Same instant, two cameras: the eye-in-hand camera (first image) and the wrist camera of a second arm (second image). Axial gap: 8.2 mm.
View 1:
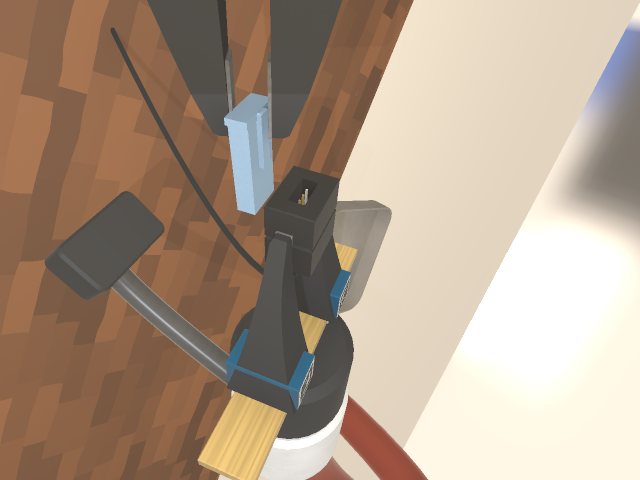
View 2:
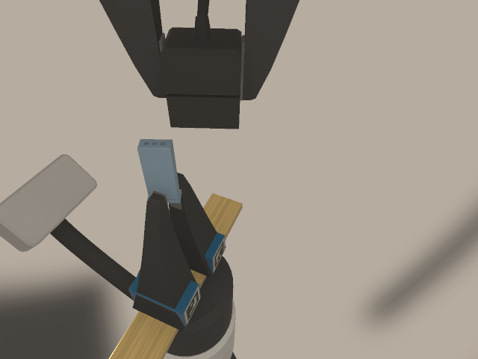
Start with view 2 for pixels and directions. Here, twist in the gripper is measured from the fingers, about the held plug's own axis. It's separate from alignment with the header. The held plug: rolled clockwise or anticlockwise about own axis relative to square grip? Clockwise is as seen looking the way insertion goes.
clockwise
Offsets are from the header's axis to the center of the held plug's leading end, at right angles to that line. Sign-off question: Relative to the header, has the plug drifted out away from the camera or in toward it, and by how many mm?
In toward the camera, 3.5 mm
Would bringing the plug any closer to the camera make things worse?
Yes
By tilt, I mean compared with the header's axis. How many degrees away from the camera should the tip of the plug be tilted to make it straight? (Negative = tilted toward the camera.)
-2°
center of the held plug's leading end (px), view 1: (256,200)
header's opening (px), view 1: (303,191)
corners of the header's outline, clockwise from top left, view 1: (302,178), (318,183), (304,205), (287,200)
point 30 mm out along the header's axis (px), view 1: (308,108)
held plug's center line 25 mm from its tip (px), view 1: (250,123)
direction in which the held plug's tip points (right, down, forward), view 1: [-0.03, 0.71, 0.70]
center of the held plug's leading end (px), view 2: (154,143)
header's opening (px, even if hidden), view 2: (206,114)
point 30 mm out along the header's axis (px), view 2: (209,171)
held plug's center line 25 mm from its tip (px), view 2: (163,190)
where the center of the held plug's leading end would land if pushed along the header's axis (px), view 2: (151,125)
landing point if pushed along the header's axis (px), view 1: (257,221)
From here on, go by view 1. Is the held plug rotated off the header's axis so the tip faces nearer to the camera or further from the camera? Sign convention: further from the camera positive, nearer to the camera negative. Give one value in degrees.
-1
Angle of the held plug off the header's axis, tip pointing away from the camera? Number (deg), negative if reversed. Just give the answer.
-1
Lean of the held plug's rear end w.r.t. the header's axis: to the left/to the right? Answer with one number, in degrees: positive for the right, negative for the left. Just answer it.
-2
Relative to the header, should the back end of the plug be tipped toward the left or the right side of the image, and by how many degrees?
Toward the right side, 2 degrees
